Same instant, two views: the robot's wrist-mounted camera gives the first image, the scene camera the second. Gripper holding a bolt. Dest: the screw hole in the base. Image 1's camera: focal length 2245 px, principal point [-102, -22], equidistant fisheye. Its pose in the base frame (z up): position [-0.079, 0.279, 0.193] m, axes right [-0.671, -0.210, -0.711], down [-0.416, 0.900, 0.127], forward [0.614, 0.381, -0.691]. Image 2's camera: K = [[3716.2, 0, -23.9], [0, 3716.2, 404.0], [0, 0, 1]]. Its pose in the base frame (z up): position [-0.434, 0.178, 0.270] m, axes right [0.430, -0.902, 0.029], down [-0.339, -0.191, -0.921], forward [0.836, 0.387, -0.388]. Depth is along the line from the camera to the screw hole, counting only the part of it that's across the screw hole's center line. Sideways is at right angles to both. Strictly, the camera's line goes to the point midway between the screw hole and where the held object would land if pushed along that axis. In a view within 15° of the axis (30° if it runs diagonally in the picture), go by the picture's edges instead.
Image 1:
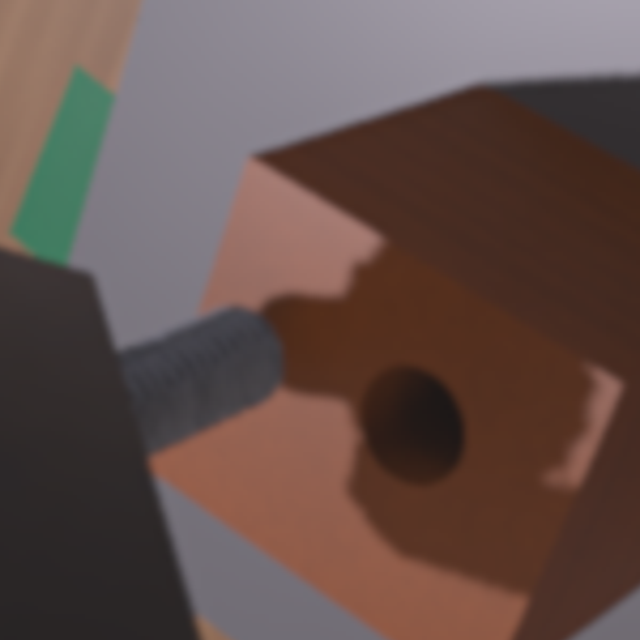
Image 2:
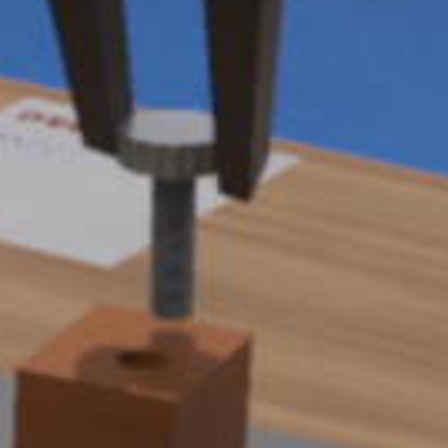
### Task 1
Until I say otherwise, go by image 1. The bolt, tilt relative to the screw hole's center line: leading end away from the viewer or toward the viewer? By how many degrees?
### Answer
Toward, 1 degree
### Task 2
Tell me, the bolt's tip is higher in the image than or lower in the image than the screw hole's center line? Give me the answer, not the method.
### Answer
Higher
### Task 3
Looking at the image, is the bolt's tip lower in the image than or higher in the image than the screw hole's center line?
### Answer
Higher
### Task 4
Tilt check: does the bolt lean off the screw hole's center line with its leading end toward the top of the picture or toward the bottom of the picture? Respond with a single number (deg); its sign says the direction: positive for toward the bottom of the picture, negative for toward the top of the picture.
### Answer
-1
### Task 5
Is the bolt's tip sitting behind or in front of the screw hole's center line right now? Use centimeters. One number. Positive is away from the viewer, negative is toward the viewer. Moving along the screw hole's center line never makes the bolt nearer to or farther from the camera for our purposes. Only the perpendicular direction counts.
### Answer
0.65
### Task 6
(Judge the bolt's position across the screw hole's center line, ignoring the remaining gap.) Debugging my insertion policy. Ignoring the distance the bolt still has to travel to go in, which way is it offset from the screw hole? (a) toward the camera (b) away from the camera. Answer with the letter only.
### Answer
b
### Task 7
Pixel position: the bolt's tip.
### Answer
[244, 353]
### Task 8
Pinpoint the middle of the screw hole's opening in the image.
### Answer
[412, 426]
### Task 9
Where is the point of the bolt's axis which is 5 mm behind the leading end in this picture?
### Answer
[187, 379]
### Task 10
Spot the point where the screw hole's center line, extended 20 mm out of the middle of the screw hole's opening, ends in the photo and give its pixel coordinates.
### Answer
[183, 541]
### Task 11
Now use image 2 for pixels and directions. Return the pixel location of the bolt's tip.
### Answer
[171, 313]
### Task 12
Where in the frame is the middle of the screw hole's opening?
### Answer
[142, 359]
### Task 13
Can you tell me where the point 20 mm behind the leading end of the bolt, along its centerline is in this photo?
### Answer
[174, 163]
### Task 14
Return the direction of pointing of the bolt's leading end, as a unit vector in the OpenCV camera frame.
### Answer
[0.00, 0.93, 0.38]
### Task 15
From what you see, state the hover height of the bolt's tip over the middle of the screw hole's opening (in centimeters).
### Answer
0.27 cm
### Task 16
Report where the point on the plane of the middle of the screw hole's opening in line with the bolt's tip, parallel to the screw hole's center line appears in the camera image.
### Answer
[170, 333]
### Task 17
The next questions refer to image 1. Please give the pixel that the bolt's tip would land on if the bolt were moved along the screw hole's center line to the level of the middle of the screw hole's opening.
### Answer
[272, 341]
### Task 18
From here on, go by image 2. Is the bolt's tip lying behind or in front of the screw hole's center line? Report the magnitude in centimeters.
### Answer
Behind, 0.94 cm
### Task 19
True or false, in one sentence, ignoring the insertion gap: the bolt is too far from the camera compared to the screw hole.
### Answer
True, it is too far from the camera.
